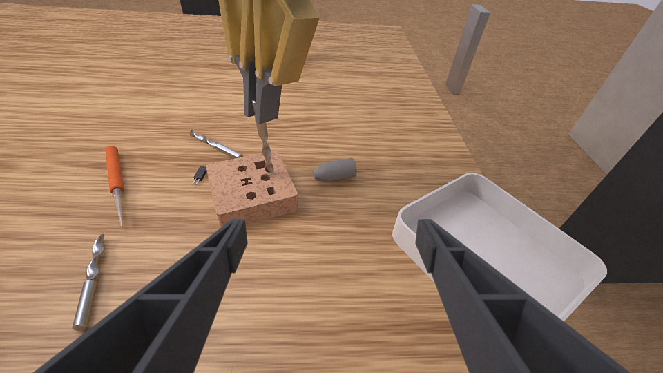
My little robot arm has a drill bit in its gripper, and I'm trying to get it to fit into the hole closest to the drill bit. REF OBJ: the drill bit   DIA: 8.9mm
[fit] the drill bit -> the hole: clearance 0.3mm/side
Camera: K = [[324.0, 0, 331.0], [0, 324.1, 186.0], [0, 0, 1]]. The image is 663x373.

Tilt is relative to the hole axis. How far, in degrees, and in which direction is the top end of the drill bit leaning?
4° to the left
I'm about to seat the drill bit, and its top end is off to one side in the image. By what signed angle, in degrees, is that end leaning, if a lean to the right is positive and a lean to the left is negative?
-4°
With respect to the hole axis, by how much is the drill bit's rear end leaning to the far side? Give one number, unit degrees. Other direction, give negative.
-1
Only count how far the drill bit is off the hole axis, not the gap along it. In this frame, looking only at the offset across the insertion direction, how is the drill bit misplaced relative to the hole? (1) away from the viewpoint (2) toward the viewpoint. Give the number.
1
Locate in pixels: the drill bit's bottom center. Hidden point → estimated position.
(269, 171)
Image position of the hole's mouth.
(265, 177)
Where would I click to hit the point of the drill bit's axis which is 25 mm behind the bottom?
(266, 152)
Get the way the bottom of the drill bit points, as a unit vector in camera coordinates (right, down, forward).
[-0.01, 0.69, 0.72]
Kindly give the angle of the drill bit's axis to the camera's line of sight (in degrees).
47°
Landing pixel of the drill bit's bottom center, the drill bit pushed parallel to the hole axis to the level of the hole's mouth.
(269, 174)
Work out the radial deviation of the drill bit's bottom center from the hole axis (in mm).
6.1 mm
